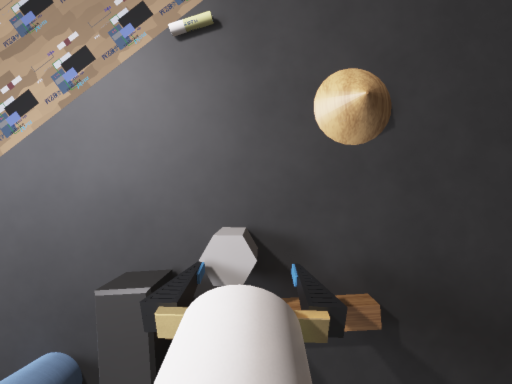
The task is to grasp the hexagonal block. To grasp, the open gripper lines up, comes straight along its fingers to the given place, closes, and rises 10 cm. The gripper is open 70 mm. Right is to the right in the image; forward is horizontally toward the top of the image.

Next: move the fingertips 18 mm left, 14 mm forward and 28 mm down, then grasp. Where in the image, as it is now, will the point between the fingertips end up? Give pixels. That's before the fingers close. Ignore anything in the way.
(231, 242)

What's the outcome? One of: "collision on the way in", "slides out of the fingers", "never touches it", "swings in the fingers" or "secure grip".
secure grip
